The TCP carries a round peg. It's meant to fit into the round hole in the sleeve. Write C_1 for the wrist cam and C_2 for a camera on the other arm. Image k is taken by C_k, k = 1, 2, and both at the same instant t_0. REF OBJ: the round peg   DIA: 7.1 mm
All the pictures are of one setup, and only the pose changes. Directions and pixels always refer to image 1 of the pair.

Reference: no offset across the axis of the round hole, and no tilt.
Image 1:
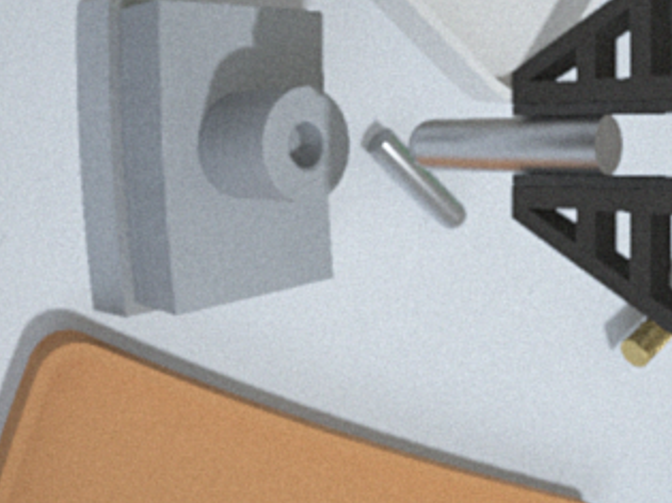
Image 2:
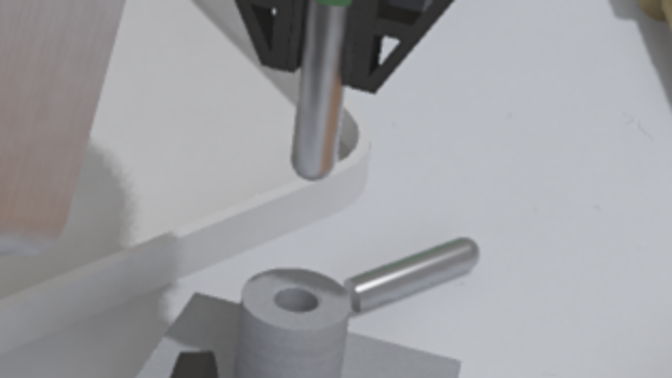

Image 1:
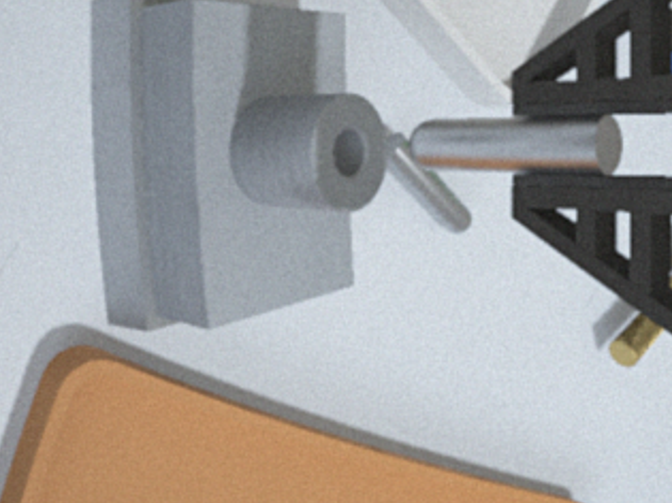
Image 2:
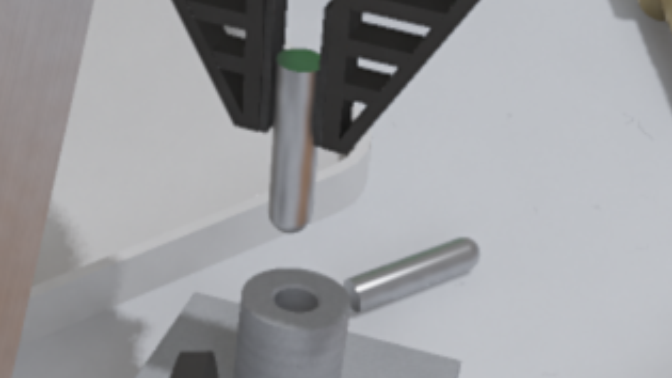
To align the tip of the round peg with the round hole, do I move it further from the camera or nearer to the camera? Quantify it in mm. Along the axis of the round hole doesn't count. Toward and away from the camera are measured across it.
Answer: 4.0 mm further
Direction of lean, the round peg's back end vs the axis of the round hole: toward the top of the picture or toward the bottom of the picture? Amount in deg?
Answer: 0°
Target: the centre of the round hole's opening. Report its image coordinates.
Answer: (351, 152)

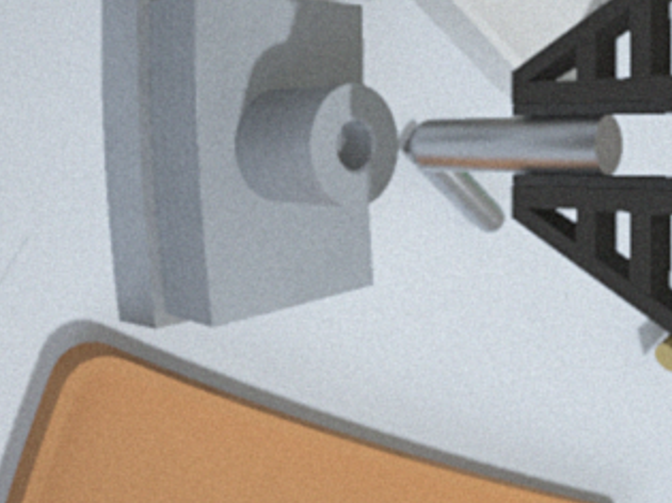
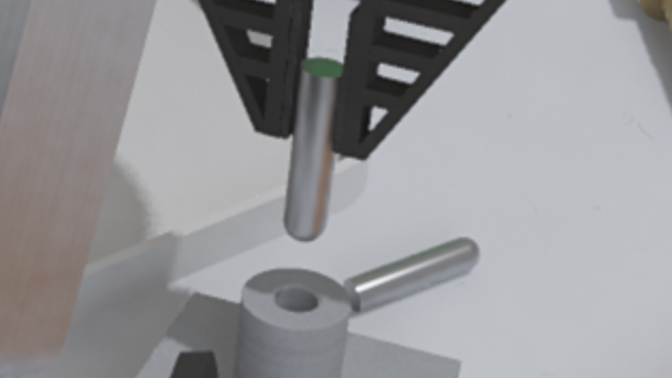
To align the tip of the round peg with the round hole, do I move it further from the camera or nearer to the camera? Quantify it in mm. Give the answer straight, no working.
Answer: 0.0 mm
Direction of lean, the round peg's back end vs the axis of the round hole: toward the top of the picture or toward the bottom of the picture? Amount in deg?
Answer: 0°
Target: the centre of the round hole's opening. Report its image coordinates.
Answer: (357, 145)

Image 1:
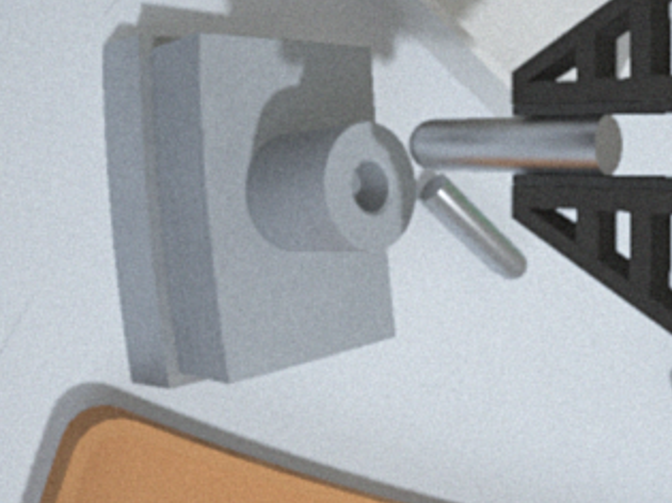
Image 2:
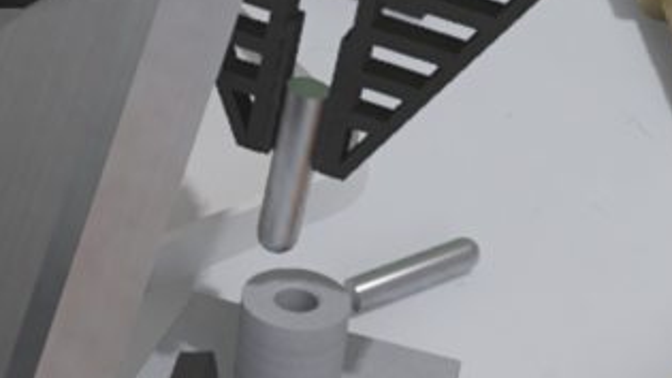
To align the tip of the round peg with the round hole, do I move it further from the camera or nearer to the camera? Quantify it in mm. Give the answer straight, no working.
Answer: 2.5 mm nearer
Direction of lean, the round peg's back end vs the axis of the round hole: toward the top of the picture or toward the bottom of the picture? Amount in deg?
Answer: 5° down
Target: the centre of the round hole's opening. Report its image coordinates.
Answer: (373, 186)
